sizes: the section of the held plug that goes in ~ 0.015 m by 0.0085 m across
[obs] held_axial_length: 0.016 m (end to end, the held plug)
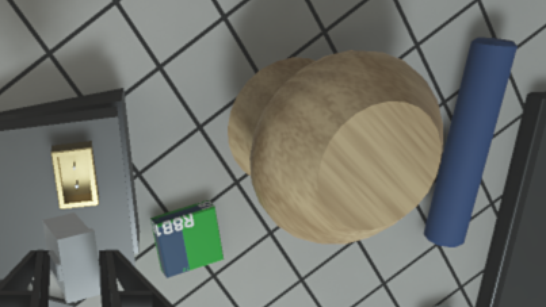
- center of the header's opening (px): (75, 179)
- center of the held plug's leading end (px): (62, 242)
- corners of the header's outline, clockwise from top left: (56, 157), (86, 153), (93, 201), (63, 204)
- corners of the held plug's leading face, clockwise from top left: (41, 219), (74, 212), (81, 265), (50, 272)
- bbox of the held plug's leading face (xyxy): [41, 212, 81, 272]
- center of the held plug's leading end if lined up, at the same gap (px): (71, 229)
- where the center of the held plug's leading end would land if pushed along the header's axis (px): (67, 191)
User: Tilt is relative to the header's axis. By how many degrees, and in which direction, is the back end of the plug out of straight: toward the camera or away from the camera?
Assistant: 7°, toward the camera
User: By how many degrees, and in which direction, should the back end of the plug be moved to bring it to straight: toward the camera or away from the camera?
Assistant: 7°, away from the camera
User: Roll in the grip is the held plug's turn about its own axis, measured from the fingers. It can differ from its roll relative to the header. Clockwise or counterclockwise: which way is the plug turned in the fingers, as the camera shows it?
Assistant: counterclockwise
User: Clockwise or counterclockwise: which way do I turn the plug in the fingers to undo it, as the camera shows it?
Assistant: clockwise
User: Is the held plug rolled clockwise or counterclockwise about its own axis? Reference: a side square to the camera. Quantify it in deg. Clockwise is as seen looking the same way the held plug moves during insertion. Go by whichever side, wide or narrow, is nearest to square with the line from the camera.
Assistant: clockwise, 26°
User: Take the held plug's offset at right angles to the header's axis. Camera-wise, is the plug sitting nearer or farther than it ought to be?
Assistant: farther
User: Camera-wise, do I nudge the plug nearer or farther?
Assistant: nearer
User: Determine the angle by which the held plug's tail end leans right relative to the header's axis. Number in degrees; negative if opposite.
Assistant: 18
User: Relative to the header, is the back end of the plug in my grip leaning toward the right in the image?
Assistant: Yes
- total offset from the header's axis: 5 mm
